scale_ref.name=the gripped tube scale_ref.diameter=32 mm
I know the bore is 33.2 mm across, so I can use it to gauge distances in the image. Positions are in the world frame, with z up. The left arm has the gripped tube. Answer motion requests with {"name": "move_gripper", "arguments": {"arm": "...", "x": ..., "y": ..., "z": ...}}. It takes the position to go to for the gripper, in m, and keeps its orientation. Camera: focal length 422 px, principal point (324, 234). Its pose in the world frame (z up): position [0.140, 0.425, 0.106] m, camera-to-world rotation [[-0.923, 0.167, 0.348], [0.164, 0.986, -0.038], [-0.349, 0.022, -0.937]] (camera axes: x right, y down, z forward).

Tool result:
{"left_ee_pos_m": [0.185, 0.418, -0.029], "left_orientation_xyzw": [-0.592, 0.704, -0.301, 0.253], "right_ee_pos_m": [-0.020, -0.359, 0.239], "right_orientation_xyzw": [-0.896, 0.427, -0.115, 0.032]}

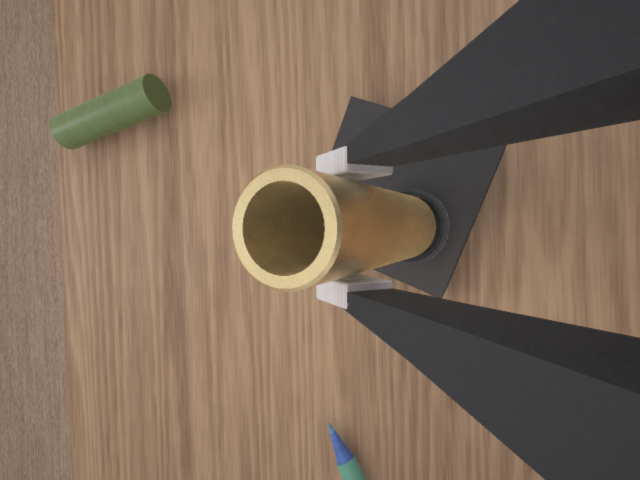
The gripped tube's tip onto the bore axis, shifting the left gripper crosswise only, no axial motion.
{"name": "move_gripper", "arguments": {"arm": "left", "x": 0.185, "y": 0.418, "z": -0.029}}
